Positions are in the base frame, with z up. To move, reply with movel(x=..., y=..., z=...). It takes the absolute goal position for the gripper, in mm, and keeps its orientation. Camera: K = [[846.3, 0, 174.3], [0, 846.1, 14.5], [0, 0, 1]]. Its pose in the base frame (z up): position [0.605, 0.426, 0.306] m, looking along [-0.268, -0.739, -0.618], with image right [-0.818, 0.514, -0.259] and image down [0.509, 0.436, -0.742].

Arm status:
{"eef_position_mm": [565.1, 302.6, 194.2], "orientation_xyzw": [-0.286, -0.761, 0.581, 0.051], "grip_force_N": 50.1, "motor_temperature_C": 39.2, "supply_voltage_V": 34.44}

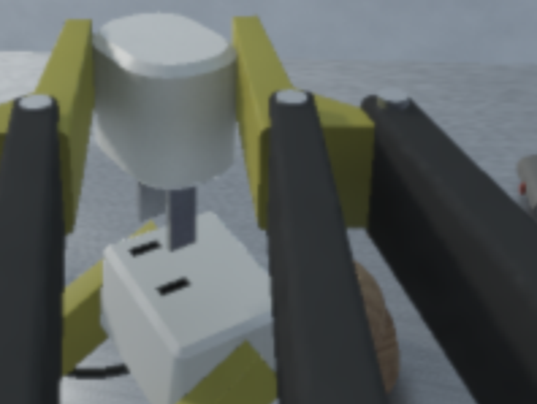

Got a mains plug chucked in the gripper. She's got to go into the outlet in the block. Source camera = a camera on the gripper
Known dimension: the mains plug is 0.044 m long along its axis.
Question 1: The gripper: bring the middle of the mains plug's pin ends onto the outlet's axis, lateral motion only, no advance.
movel(x=564.6, y=300.4, z=194.0)
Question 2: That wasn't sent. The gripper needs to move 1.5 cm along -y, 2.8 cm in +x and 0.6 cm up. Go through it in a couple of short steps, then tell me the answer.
Now at [565.1, 302.6, 194.2]
Move by [28.0, -15.0, 6.0]
x: 565.1 + 28.0 = 593.1
y: 302.6 - 15.0 = 287.6
z: 194.2 + 6.0 = 200.2
So: movel(x=593.1, y=287.6, z=200.2)
